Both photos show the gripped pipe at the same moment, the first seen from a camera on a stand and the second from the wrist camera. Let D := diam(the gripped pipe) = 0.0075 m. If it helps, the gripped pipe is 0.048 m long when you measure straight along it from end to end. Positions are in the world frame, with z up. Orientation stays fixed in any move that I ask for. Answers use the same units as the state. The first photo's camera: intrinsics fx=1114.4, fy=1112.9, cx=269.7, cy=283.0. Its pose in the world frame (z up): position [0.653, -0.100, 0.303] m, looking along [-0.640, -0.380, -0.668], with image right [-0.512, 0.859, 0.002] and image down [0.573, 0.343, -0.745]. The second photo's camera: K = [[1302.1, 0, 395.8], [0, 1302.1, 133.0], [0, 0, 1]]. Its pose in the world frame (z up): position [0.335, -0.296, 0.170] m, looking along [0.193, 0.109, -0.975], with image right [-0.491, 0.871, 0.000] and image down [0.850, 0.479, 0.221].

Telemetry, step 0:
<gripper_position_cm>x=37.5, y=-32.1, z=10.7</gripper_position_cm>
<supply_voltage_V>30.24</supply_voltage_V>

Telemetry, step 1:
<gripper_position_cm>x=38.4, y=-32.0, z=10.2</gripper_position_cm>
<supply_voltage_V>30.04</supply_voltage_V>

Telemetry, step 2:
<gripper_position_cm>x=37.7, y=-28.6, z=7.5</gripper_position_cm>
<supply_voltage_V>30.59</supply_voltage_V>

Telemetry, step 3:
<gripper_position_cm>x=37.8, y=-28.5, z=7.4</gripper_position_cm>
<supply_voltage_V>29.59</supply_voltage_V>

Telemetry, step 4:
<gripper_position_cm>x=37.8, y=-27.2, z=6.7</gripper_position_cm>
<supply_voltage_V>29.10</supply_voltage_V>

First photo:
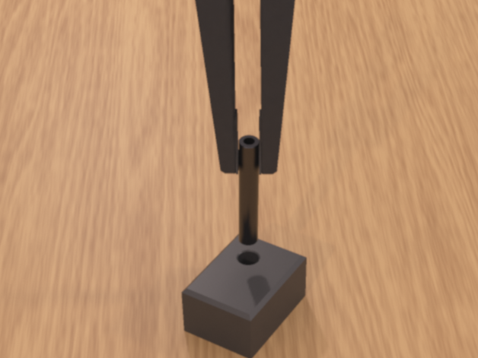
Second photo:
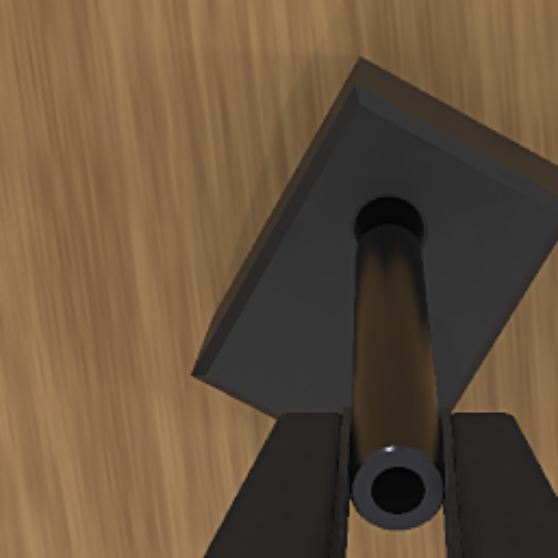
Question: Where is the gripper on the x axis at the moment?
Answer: 37.8

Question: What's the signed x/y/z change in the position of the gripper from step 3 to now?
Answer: x=0.0, y=1.3, z=-0.7

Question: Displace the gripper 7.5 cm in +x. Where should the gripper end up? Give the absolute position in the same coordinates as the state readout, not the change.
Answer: x=45.3, y=-27.2, z=6.7
